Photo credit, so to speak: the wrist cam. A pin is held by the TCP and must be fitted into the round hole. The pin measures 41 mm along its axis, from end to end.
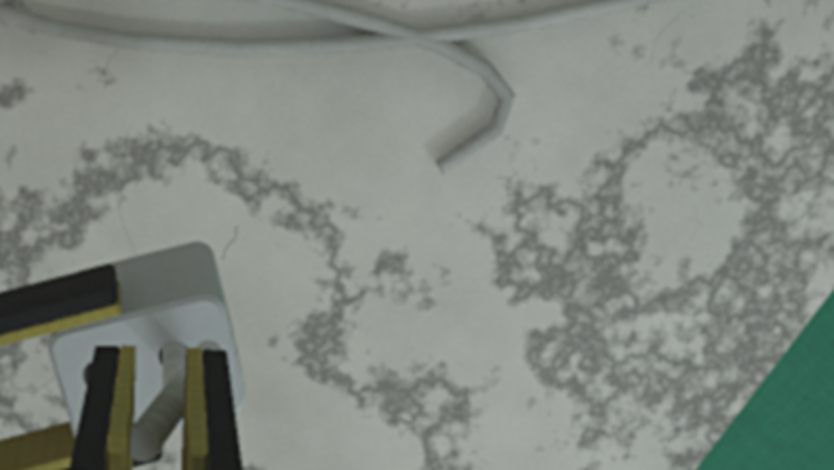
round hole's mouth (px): (98, 375)
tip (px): (208, 354)
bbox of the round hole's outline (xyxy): [82, 360, 114, 390]
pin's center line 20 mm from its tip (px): (179, 393)
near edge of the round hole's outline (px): (98, 360)
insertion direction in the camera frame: [-0.04, -0.29, 0.96]
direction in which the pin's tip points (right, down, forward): [0.23, -0.26, 0.94]
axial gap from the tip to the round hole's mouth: 25.6 mm
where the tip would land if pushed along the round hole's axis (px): (203, 310)
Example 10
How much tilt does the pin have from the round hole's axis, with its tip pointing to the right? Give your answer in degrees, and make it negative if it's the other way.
+15
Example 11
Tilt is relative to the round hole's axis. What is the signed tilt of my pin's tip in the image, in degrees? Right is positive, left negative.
15°
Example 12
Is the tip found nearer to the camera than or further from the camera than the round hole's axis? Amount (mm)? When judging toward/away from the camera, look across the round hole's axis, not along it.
13.6 mm nearer
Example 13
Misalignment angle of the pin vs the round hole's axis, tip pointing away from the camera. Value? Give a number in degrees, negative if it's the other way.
+1
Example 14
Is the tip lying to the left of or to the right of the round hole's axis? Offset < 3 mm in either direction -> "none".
right
